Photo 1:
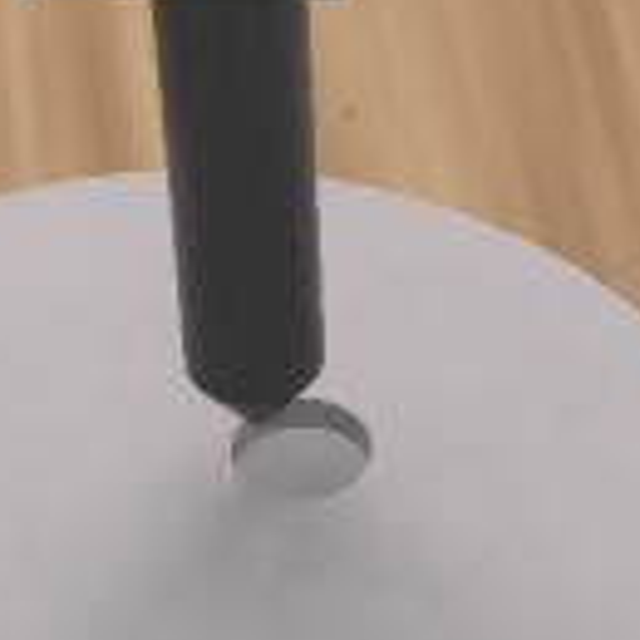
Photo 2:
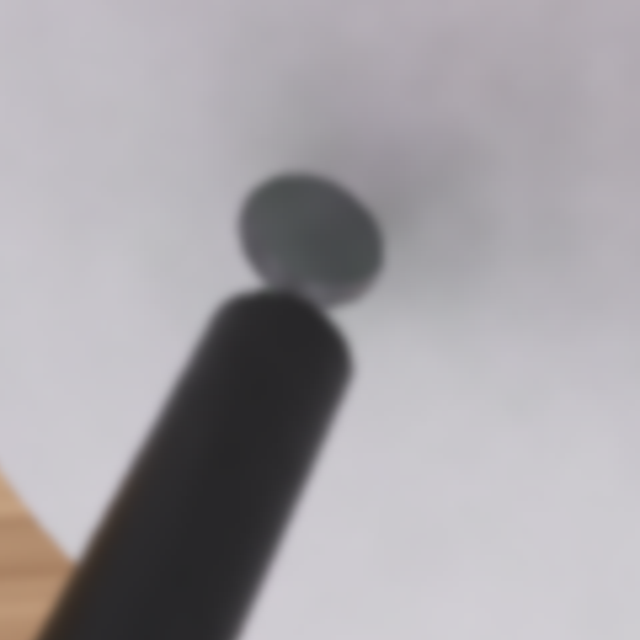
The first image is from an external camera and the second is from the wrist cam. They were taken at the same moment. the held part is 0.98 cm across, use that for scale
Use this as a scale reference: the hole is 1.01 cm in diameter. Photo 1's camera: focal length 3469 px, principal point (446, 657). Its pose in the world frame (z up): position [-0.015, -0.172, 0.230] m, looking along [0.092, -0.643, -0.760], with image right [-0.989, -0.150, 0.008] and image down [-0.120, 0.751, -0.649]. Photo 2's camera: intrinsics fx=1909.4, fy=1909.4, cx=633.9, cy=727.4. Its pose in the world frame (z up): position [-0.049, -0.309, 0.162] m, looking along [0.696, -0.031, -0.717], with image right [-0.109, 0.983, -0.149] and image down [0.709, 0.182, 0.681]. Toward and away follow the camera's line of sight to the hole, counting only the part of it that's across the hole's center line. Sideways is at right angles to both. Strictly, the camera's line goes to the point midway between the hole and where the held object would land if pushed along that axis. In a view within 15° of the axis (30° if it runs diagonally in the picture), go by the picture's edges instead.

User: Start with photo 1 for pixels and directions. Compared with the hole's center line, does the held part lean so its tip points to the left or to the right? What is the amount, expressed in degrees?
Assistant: 1 degree right
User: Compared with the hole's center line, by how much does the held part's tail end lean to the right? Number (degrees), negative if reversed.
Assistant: -1
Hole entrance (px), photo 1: (301, 448)
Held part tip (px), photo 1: (258, 415)
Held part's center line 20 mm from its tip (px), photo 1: (244, 204)
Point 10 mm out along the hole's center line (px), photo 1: (298, 347)
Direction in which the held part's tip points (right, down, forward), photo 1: [0.01, 0.64, 0.77]
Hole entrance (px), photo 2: (311, 242)
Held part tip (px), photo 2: (303, 306)
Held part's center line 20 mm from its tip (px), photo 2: (214, 488)
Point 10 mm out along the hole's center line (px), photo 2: (268, 321)
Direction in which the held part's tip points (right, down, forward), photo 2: [0.14, -0.69, 0.71]
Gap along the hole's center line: 3.2 mm
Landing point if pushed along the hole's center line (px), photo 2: (316, 281)
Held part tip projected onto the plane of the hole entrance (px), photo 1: (260, 447)
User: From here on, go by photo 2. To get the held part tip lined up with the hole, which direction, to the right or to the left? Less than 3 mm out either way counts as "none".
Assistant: none
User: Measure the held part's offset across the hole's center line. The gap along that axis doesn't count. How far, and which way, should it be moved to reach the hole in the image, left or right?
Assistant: 1.5 mm left
